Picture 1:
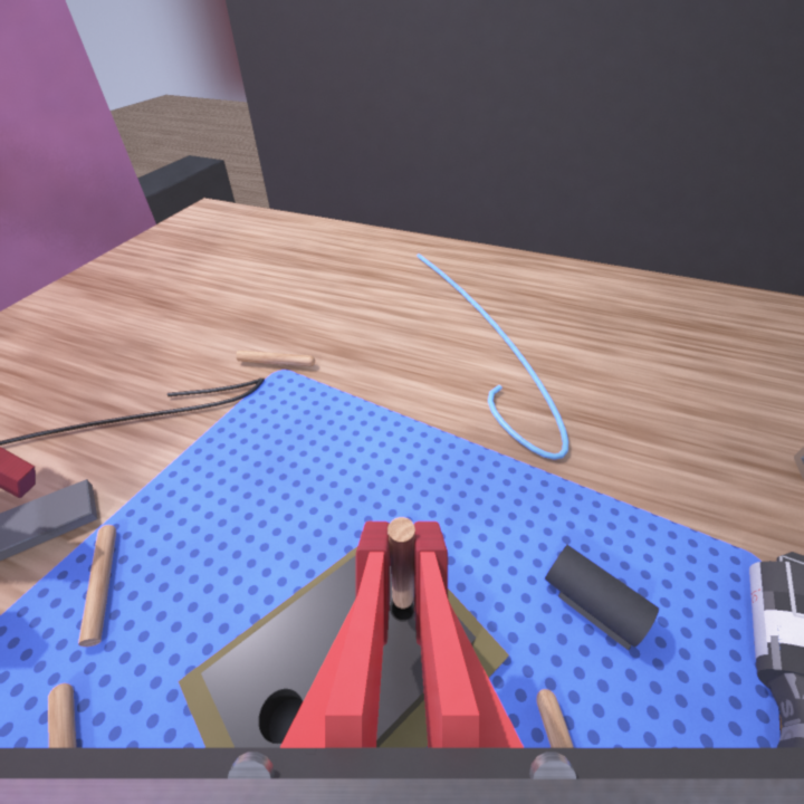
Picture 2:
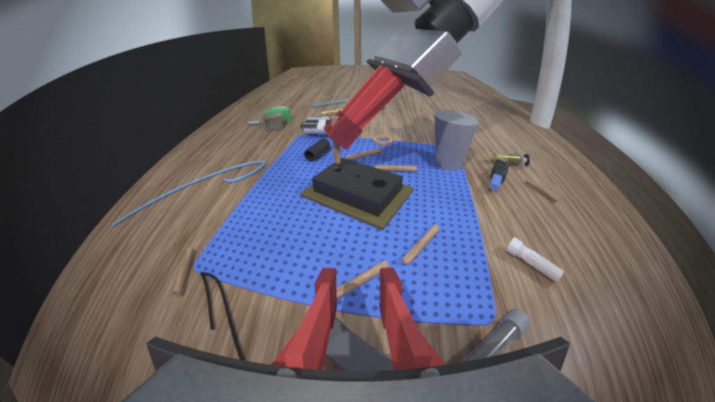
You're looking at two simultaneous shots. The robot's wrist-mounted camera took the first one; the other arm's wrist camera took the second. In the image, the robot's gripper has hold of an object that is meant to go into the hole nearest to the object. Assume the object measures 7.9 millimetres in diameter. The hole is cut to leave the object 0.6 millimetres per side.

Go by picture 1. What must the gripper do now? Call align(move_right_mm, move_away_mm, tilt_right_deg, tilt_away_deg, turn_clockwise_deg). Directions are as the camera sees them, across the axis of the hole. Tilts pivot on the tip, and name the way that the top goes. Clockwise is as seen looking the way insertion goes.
align(0.0, 0.1, 1, 0, 0)
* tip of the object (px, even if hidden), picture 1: [403, 600]
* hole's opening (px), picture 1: [403, 607]
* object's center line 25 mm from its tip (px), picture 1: [402, 573]
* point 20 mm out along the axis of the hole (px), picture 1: [403, 587]
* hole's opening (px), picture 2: [337, 169]
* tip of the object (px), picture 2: [337, 163]
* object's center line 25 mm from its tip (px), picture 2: [336, 144]
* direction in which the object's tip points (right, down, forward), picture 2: [0.00, 0.78, 0.62]
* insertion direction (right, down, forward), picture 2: [0.01, 0.79, 0.61]
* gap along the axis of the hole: 7.8 mm
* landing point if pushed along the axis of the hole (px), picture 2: [337, 169]
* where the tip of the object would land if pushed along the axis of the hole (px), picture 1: [403, 607]
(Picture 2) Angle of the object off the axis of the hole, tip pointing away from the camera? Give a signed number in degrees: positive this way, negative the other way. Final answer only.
+1
